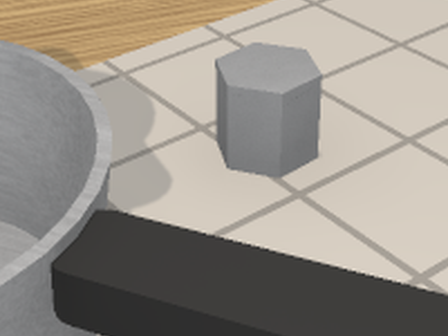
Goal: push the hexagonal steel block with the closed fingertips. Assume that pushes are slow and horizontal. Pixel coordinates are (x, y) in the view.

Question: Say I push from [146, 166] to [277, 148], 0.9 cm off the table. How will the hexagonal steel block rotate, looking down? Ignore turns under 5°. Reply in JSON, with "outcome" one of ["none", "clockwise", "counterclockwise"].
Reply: {"outcome": "counterclockwise"}
